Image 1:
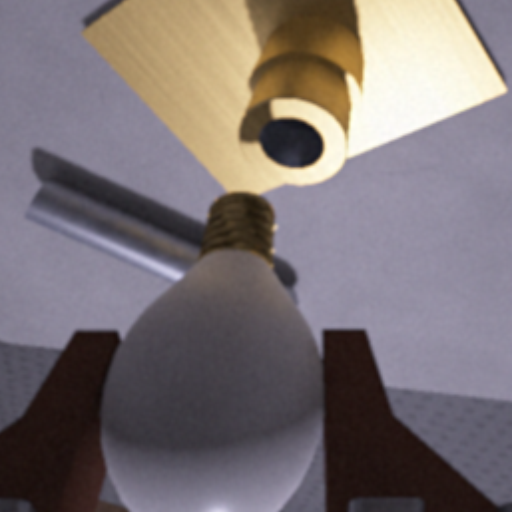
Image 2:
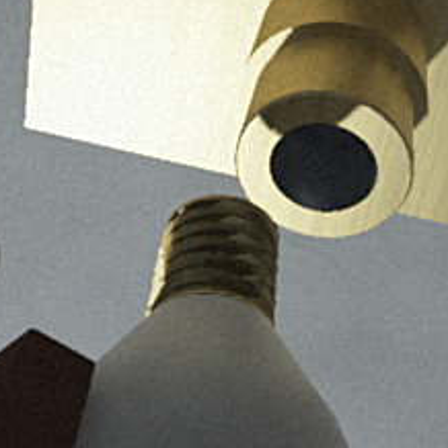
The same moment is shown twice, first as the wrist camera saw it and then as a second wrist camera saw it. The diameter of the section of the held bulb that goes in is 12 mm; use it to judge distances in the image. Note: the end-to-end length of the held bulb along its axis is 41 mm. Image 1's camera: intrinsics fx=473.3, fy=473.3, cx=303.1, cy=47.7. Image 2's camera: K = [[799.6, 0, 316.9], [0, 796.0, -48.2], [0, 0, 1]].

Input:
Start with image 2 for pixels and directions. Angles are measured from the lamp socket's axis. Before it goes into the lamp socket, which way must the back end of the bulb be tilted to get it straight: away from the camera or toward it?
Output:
The back end must be tilted 5° toward the camera.
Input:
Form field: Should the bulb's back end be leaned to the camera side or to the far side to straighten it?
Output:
The back end should be leaned 5° to the camera side.
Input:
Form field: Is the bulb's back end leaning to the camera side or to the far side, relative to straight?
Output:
The back end leans 5° to the far side.
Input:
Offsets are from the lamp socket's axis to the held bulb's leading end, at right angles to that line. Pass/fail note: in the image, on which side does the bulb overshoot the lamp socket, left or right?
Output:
Left
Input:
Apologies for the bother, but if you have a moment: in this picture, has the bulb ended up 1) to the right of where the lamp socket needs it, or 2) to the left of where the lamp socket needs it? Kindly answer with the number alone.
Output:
2
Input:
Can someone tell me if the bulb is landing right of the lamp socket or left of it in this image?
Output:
It's landing left of it.
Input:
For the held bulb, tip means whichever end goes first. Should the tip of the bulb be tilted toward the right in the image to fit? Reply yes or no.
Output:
yes
